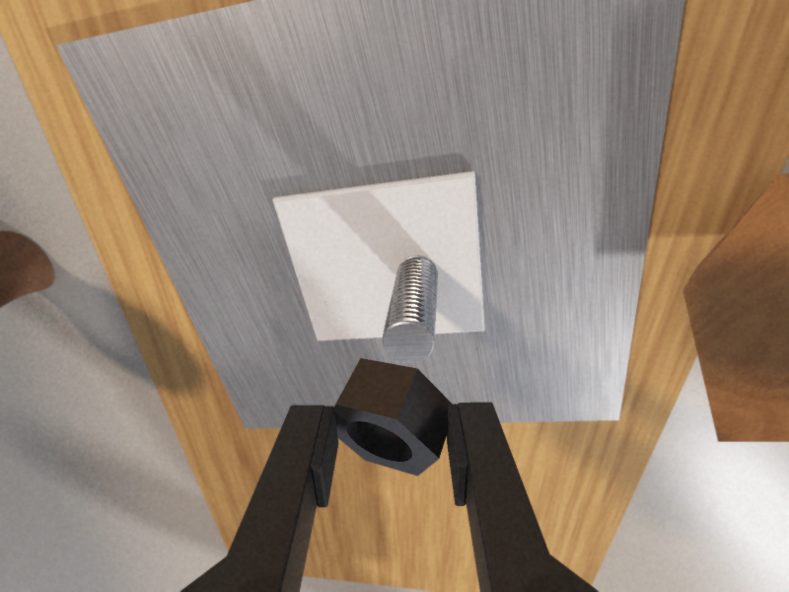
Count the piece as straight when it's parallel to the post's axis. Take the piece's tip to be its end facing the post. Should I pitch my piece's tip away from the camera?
Yes.

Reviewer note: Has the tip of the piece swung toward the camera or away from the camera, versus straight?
The tip has swung 15.1° toward the camera.

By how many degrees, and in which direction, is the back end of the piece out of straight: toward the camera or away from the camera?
15.1°, away from the camera

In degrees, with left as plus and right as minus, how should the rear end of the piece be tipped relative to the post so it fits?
-13.6°

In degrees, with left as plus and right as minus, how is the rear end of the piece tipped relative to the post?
+13.6°
